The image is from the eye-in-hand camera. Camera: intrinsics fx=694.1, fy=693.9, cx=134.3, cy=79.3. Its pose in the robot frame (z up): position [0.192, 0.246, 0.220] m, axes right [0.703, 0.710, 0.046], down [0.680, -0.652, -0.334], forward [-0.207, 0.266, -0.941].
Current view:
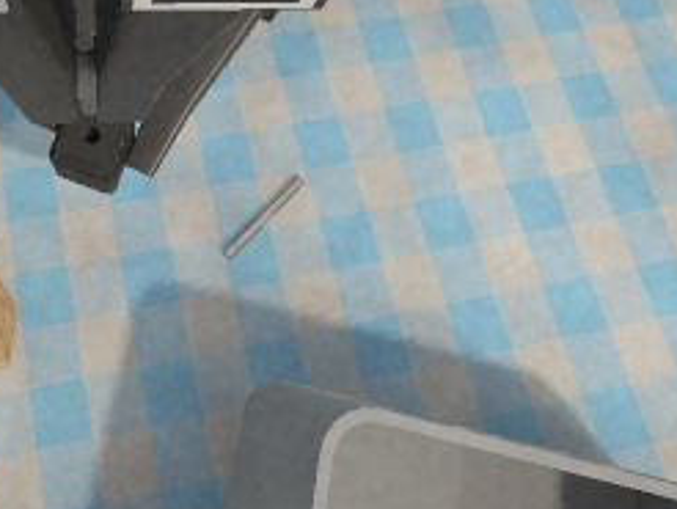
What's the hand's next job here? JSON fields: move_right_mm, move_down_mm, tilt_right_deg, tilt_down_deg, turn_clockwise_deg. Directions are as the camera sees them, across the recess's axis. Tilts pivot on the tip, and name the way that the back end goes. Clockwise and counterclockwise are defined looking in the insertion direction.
{"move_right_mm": -0.3, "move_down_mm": 0.0, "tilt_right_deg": 0, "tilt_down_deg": 1, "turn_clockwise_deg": 0}

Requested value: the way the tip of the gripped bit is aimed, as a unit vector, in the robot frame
[-0.02, 0.03, -1.00]

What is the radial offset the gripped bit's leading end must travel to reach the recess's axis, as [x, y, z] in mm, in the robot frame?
[-0.2, -0.2, 0.0]

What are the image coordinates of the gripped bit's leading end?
(89, 107)

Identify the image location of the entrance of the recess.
(91, 135)

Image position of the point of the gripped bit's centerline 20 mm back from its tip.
(87, 75)

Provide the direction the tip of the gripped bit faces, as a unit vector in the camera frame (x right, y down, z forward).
[-0.04, 0.30, 0.95]

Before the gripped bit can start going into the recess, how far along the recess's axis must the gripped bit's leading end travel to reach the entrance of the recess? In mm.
Unclear from nearly end-on: about 18 to 35 mm. A side view would settle it.

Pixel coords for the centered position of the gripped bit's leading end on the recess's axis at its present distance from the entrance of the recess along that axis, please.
(88, 107)

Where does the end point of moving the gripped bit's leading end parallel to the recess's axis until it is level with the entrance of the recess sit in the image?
(93, 135)

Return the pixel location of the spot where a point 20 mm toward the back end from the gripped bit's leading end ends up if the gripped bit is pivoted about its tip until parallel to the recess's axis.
(86, 76)
